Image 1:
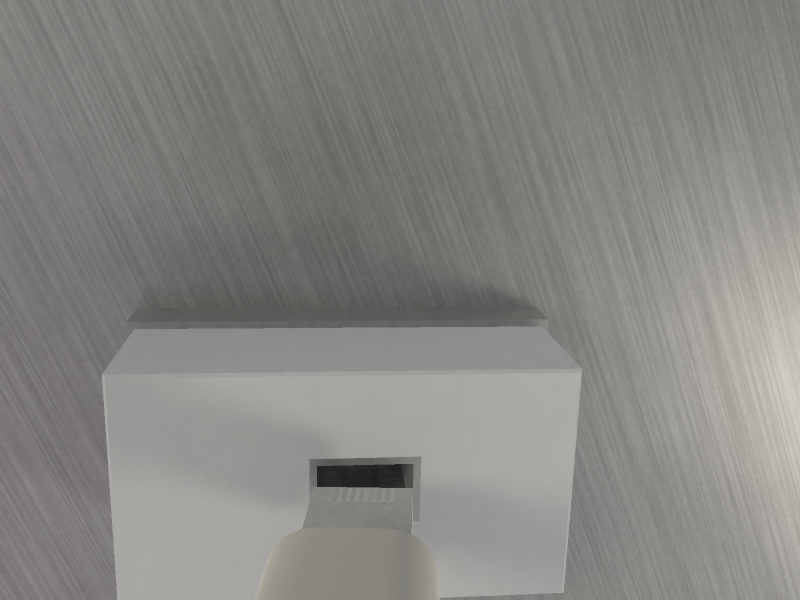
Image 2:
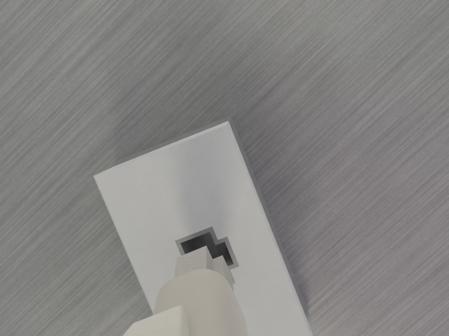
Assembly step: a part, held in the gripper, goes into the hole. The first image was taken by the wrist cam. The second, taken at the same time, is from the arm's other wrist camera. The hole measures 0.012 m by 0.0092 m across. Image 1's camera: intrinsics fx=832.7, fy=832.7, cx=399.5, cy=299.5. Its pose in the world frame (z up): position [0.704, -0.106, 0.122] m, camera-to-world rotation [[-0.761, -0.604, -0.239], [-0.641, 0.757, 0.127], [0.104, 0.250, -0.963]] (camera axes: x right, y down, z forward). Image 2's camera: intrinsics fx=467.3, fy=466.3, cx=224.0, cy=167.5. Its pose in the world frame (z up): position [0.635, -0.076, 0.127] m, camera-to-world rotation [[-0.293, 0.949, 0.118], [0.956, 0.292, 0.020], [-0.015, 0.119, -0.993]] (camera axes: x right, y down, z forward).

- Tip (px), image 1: (363, 512)
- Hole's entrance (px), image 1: (365, 490)
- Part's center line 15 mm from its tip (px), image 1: (353, 585)
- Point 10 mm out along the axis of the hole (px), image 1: (371, 531)
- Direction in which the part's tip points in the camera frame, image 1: [0.03, -0.25, 0.97]
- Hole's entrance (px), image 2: (205, 261)
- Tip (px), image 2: (202, 274)
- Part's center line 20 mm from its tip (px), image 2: (201, 329)
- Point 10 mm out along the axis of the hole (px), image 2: (202, 277)
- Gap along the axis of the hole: 6.2 mm
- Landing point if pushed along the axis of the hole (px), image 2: (204, 265)
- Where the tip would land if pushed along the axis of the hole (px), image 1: (360, 487)
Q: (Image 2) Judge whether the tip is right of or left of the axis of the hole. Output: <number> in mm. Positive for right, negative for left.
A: 0.0
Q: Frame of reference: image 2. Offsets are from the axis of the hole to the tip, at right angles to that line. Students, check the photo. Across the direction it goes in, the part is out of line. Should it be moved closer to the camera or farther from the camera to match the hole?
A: Closer
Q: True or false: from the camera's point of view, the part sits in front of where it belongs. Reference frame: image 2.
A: False
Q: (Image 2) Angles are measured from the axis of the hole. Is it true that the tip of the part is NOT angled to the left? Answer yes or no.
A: no
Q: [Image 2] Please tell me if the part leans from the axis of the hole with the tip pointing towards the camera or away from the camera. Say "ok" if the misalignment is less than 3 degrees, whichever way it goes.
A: Towards
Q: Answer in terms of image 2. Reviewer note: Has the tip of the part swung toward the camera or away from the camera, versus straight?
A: The tip has swung 7° toward the camera.
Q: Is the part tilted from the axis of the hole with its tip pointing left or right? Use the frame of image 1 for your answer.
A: Right
